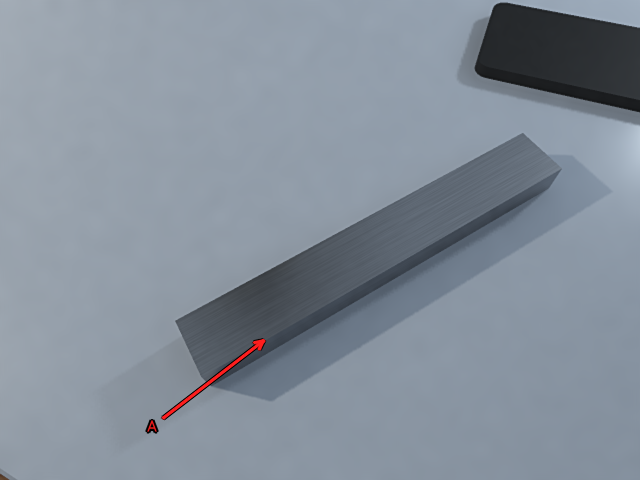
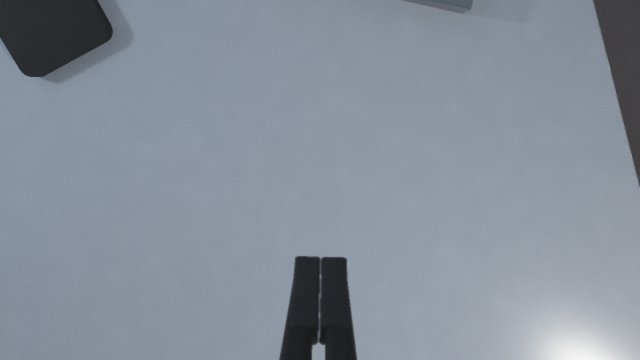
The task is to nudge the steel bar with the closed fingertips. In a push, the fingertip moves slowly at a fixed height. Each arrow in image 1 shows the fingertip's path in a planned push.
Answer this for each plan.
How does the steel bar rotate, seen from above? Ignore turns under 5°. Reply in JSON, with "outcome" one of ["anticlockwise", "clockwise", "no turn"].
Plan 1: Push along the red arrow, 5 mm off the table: {"outcome": "no turn"}
